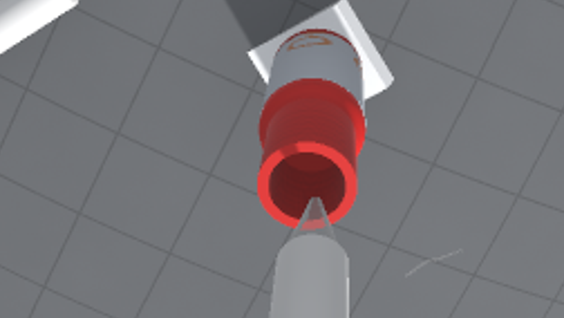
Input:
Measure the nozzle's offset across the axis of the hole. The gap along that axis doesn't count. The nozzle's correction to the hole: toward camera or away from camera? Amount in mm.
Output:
Toward camera, 2 mm.
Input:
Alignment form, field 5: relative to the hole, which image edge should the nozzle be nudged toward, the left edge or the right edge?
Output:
Left edge
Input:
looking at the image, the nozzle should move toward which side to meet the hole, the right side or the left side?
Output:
the left side
